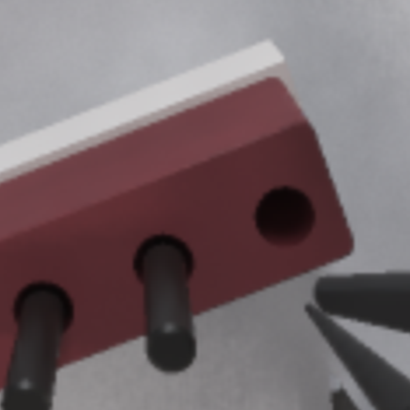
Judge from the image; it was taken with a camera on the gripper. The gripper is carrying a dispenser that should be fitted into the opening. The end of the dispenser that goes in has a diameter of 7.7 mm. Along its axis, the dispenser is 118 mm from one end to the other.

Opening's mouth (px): (284, 217)
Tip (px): (309, 308)
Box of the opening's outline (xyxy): [254, 186, 315, 247]
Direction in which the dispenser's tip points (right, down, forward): [-0.28, -0.43, 0.86]
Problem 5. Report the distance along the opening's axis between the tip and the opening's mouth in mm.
Unclear when looking along the axis: about 79 to 114 mm. A look from the side would help.
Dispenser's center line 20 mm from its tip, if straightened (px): (323, 343)
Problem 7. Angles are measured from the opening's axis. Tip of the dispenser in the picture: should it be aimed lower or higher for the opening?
lower
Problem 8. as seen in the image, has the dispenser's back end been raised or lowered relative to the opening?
it's been lowered.
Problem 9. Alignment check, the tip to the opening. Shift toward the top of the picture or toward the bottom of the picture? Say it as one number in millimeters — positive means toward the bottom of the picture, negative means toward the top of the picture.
3.1
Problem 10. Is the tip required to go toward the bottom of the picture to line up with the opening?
Yes
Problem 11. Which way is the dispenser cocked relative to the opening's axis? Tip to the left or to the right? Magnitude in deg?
10 degrees left
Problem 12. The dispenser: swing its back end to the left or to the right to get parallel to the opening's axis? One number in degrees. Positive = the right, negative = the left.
-10
